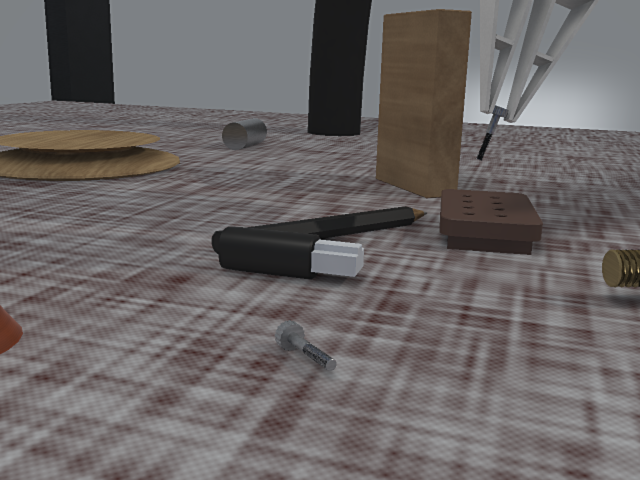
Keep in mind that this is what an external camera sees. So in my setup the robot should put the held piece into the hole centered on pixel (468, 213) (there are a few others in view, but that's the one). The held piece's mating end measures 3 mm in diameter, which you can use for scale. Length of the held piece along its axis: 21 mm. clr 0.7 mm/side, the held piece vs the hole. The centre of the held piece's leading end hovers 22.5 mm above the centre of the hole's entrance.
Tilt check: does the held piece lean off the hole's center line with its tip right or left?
Left
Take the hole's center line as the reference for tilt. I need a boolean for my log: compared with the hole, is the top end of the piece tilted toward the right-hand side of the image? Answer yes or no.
yes
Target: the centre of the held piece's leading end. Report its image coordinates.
(478, 159)
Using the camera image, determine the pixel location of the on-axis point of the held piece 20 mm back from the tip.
(498, 109)
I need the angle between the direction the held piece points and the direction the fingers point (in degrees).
11°
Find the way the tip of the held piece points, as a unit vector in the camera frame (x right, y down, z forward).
[-0.33, 0.92, 0.19]
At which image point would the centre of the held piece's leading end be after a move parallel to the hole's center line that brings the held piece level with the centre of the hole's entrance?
(473, 216)
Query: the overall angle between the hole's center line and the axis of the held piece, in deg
18°
